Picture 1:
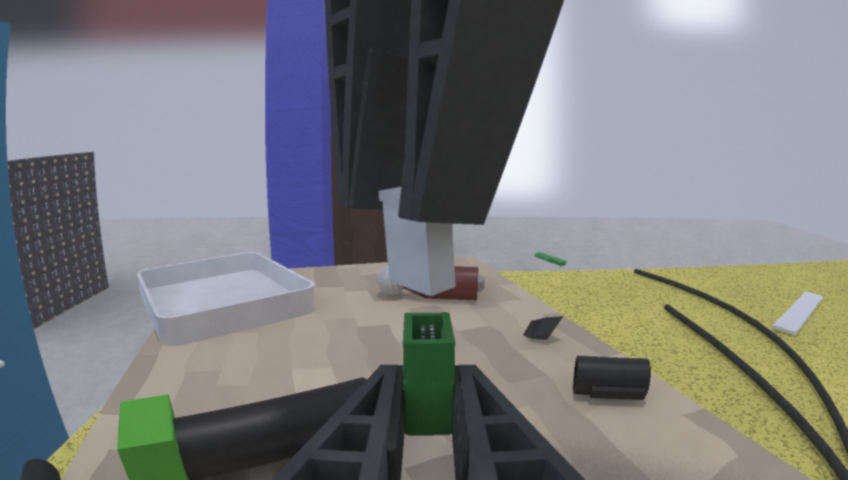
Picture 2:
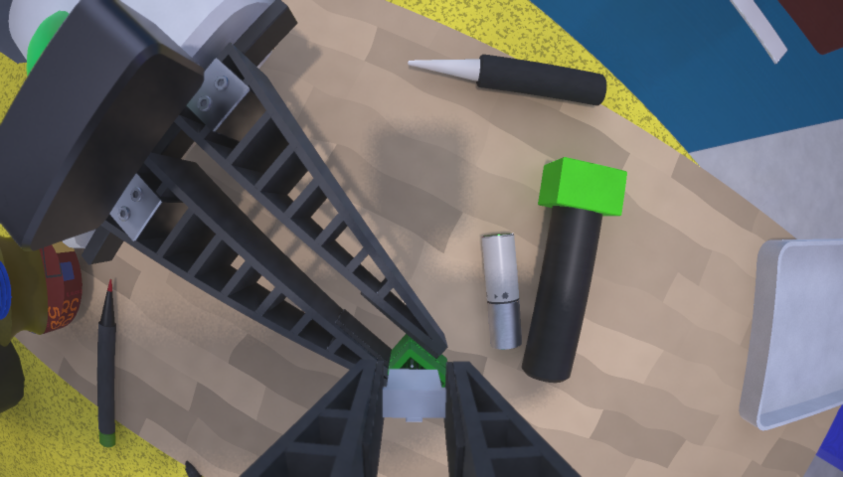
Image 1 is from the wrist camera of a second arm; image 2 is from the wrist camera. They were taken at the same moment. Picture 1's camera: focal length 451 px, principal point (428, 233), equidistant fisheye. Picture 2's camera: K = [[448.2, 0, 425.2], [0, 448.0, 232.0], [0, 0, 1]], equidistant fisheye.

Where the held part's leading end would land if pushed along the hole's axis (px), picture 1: (421, 333)

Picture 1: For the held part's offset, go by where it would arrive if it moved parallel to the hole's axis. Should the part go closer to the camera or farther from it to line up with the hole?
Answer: Farther

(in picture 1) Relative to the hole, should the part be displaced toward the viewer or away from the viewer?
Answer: Away from the viewer
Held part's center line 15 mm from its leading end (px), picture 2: (414, 398)

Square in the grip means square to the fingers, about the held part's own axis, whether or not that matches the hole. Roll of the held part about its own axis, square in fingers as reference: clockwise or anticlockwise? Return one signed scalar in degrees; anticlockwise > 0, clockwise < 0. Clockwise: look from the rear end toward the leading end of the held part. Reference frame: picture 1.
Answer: 0
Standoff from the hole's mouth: 10.8 mm
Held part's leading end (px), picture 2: (413, 380)
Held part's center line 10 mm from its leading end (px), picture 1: (418, 237)

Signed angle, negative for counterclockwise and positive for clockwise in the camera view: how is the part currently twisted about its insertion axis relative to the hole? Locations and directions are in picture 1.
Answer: -39°

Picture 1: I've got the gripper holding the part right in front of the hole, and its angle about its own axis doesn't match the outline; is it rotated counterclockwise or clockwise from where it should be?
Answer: It's rotated 39° counterclockwise from where it should be.
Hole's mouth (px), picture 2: (420, 378)
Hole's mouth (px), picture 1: (427, 326)
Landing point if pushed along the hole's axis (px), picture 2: (413, 367)
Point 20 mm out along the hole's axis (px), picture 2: (421, 405)
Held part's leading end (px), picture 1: (421, 284)
